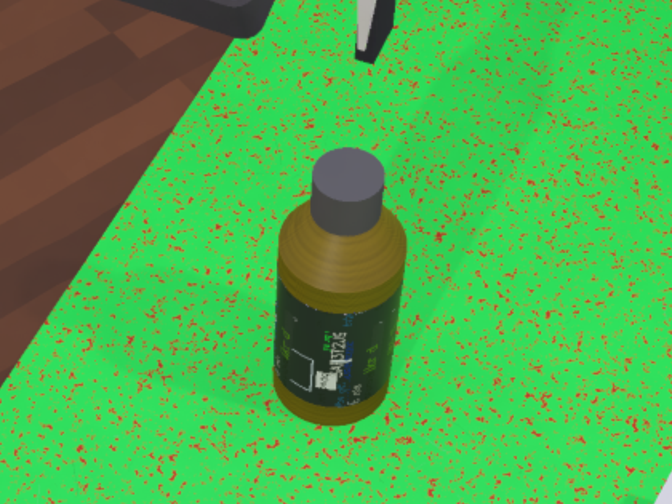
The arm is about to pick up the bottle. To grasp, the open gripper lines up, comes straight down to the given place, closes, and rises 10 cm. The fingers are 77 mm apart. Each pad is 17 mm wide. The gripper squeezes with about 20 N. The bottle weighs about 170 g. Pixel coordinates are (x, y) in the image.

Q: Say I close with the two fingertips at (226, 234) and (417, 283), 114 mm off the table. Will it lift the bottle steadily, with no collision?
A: No.
